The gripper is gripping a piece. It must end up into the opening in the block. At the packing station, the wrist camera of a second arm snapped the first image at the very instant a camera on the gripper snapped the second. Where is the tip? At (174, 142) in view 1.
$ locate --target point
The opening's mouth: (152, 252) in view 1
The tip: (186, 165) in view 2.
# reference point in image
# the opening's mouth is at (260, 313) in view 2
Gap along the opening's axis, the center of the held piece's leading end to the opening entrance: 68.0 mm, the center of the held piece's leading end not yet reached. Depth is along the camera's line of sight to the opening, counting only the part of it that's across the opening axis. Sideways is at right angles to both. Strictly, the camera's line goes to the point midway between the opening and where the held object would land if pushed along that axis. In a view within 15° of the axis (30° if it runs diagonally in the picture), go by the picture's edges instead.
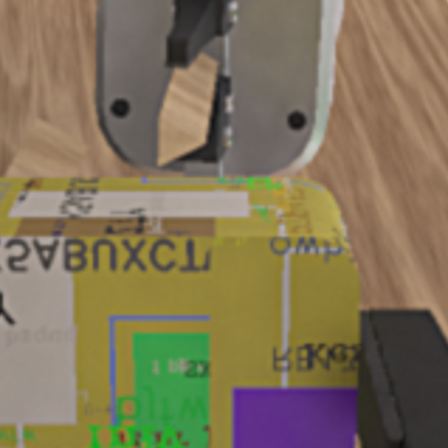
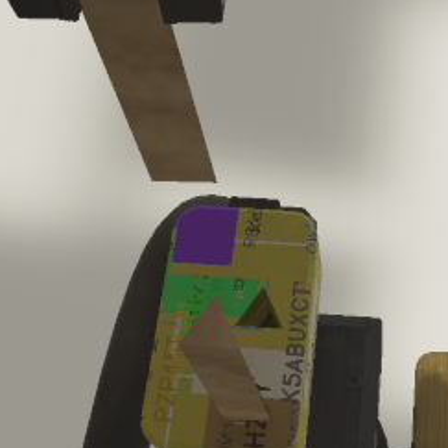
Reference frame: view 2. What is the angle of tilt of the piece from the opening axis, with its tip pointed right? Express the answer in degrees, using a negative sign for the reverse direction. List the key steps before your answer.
Tip at (186, 165)
30 mm back along its center line: (147, 47)
If it were straight, that would be at (144, 54)
The difference has a component of 4.9 px right
At about 8.85 px/mm, that's 4.9 / 8.85 = 0.6 mm
Its back end leans asin(0.6 / 30) = 1° that way, so its tip points left
Answer: -1

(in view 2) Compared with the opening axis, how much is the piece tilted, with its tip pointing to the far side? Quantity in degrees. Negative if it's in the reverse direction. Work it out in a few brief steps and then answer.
If it were straight, the piece would be seen about 27° from end-on
It's seen about 29° from end-on
Its back end leans 29 - 27 = 2° to the far side, so its tip points to the near side
Answer: -2

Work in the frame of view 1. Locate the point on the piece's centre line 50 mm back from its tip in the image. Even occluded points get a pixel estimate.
(189, 81)

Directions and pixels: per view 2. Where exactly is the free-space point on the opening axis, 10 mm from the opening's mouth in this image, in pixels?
(255, 297)

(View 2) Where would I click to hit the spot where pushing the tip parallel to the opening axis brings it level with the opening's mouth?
(242, 310)

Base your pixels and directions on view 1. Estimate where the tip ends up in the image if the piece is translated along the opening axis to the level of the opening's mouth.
(156, 280)
